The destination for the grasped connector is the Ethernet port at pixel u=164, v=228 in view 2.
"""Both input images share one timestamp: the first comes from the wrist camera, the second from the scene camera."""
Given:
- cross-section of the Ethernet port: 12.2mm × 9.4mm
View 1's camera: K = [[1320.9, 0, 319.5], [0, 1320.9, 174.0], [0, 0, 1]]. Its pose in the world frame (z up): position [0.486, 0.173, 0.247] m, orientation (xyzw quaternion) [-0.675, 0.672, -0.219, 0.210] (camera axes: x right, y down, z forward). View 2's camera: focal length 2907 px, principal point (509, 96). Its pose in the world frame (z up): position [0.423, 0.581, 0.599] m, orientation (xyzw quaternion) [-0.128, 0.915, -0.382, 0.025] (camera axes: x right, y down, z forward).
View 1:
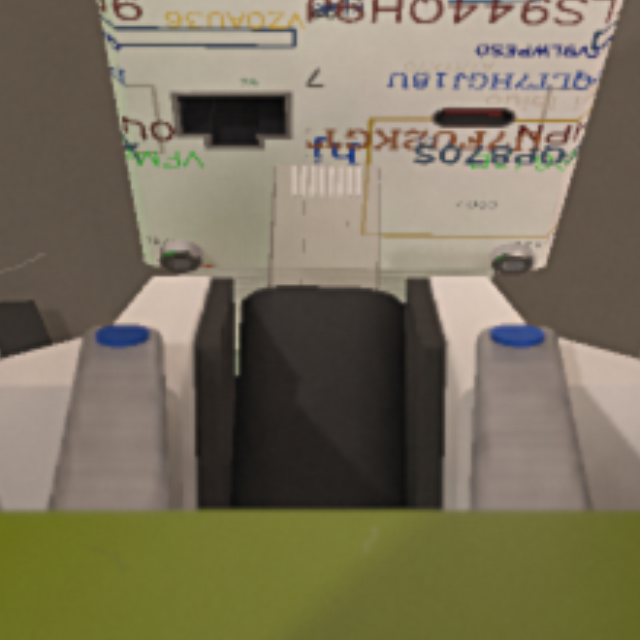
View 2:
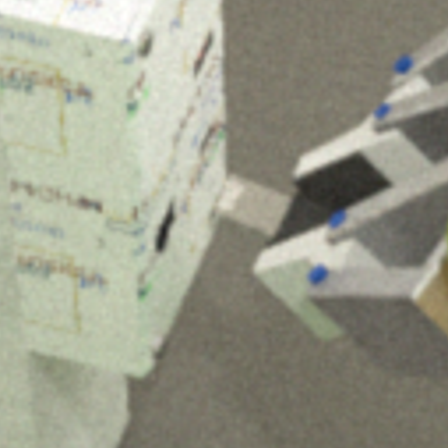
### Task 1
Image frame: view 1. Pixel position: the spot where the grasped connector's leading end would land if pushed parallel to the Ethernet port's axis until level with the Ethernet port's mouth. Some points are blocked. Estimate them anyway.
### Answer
(327, 114)
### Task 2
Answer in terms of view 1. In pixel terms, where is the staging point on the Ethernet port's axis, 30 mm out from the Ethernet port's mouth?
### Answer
(221, 347)
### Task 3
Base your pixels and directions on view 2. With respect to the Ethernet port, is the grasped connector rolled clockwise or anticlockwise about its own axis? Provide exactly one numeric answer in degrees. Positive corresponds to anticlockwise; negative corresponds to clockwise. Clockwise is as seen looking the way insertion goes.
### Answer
1
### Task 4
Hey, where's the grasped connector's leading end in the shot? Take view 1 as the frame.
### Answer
(327, 175)
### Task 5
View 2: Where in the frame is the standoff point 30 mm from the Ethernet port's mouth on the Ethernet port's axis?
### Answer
(296, 259)
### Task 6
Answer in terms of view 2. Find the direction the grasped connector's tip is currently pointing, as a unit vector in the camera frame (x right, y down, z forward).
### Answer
[-0.93, -0.36, 0.02]
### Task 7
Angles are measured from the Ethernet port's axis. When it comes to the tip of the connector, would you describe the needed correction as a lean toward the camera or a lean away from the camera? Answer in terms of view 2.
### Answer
Away
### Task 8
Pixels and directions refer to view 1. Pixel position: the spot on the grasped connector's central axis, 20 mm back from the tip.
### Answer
(322, 348)
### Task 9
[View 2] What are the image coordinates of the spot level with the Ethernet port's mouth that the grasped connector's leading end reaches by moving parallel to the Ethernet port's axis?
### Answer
(180, 192)
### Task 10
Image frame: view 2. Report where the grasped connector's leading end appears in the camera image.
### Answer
(217, 201)
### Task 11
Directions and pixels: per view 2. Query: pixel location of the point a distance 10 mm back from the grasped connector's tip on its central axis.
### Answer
(260, 217)
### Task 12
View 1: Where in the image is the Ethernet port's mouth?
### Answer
(232, 115)
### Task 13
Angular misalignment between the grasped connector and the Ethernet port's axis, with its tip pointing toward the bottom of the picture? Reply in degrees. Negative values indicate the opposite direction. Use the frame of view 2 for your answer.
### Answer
-8
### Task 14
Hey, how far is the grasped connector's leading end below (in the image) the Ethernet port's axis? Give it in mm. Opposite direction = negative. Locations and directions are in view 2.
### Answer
-8
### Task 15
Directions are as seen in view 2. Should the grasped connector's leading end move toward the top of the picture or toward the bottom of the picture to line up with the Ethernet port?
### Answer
Down
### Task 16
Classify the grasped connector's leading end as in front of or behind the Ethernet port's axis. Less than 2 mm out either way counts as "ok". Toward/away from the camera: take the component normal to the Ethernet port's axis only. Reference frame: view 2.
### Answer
Behind
